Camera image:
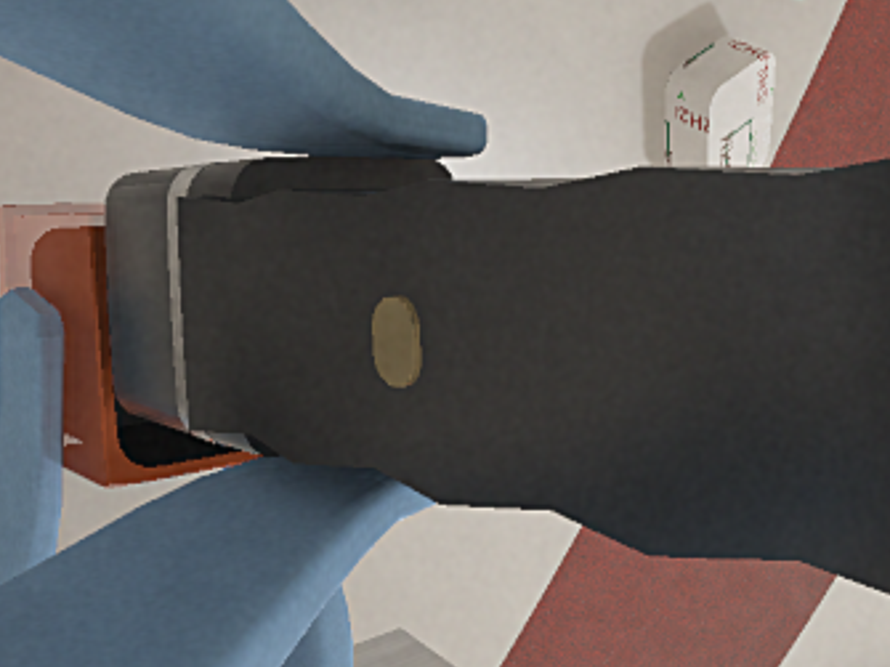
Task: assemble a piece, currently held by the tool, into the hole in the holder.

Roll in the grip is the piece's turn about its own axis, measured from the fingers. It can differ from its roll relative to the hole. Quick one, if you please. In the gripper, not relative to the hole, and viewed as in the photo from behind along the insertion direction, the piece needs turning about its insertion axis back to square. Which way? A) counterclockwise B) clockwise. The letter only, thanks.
B

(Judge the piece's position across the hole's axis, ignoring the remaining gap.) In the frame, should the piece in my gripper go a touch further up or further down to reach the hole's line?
down

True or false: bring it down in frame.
True

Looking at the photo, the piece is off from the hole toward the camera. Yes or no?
Yes
